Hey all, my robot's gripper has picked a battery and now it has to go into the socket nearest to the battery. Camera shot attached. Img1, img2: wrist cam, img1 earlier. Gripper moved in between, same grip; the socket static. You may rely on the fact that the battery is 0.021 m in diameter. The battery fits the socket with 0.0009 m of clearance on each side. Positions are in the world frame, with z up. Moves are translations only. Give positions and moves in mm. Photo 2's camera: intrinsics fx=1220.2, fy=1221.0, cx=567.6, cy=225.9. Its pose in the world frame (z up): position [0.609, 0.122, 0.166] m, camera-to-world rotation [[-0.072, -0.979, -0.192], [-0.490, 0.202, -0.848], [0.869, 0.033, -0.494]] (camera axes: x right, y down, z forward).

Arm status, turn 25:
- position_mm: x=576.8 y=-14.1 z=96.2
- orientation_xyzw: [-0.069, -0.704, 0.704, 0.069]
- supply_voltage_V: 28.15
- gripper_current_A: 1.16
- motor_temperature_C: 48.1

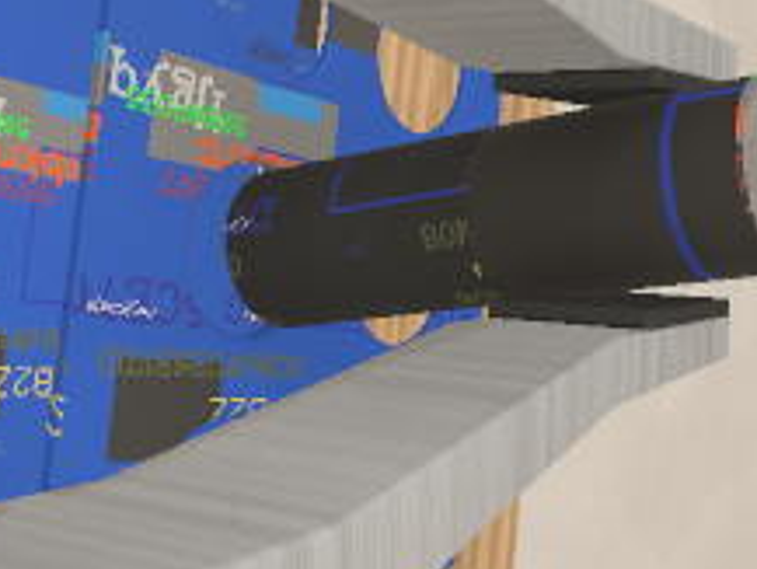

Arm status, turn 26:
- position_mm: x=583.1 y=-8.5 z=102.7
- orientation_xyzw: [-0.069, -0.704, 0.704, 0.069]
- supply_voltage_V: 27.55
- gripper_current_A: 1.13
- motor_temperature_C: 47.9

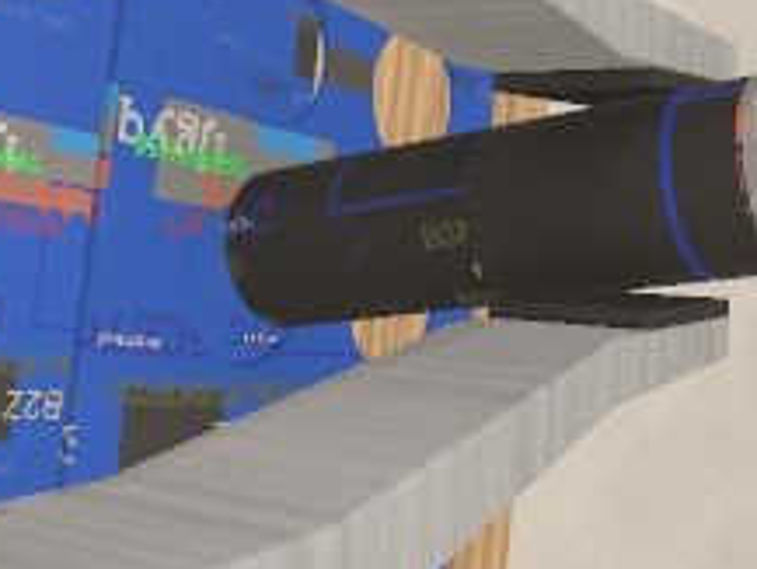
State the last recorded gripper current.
1.13 A

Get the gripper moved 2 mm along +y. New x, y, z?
x=583.1 y=-6.5 z=102.7

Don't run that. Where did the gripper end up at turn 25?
x=576.8 y=-14.1 z=96.2
